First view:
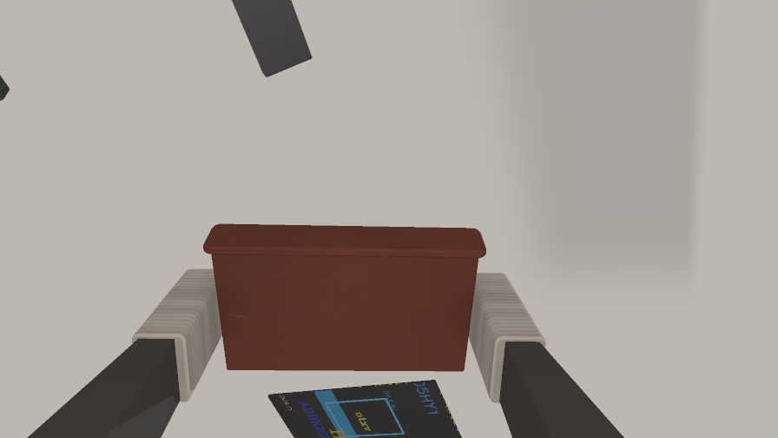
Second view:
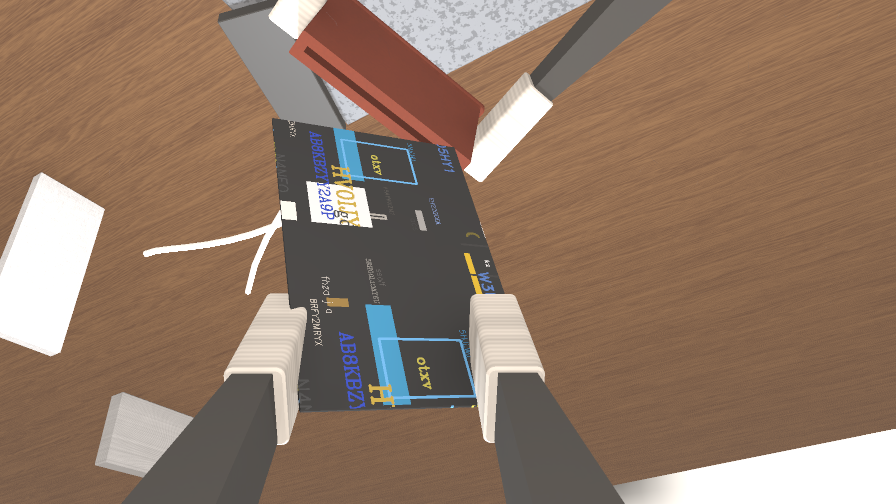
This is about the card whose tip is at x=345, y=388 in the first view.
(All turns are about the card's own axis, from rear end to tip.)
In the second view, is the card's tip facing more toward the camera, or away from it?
Away

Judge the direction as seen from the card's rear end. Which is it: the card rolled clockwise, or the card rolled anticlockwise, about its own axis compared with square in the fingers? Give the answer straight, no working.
Clockwise

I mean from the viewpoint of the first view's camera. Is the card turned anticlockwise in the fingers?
Yes
